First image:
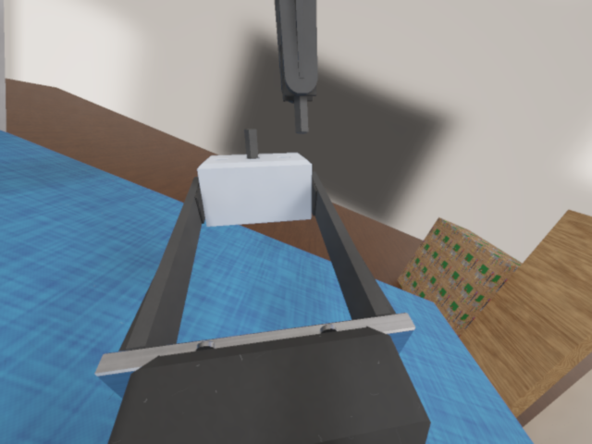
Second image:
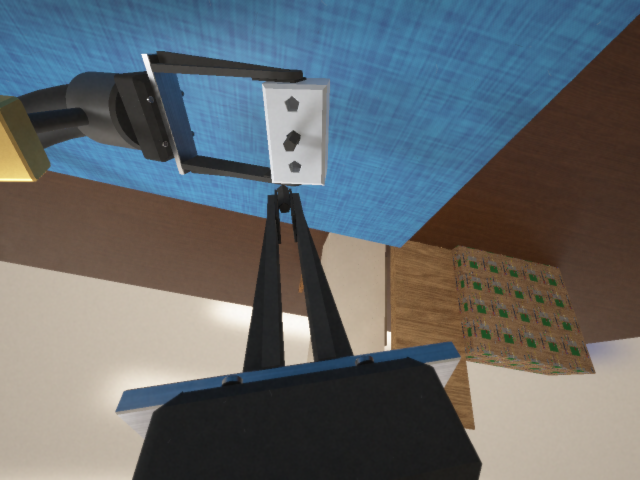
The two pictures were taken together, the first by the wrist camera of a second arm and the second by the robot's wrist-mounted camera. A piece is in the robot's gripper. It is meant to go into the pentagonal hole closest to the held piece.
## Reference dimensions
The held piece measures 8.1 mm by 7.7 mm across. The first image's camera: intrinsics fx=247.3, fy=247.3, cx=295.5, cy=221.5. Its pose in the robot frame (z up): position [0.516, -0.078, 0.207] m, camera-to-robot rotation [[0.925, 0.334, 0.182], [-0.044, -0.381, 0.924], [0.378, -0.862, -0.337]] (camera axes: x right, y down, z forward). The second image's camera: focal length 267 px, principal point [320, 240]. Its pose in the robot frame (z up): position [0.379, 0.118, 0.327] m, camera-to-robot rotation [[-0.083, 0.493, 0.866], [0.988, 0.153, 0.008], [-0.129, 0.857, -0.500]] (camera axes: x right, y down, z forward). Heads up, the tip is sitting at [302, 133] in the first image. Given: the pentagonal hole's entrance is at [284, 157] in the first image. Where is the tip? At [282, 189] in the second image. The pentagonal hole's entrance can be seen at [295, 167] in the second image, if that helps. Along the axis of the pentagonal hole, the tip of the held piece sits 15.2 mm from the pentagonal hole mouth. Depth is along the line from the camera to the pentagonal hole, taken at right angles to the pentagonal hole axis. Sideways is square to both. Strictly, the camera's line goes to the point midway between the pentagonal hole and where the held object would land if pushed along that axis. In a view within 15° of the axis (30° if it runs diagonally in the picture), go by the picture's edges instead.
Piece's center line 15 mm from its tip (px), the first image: [301, 107]
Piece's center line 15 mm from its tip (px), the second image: [283, 199]
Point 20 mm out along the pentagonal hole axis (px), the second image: [290, 178]
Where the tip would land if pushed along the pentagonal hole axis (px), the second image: [286, 180]
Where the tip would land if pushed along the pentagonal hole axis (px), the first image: [302, 157]

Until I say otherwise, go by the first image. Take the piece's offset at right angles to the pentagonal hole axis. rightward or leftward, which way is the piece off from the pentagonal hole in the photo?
rightward

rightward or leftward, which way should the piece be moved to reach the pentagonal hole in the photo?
leftward

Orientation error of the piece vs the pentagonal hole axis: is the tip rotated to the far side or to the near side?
Near side

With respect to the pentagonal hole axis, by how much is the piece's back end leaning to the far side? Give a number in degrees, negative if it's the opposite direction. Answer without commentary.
14

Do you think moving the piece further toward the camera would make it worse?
Yes

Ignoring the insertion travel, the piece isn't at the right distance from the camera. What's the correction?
Move it farther from the camera.

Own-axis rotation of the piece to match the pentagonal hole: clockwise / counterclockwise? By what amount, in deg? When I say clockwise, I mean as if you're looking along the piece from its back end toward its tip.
Clockwise, 1 degree
